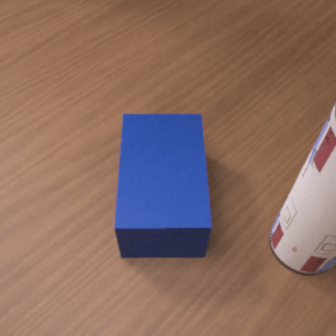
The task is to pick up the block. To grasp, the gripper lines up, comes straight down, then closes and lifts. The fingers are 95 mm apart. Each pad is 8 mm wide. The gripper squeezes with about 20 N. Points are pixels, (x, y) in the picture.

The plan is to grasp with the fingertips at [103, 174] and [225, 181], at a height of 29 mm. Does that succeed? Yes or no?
Yes
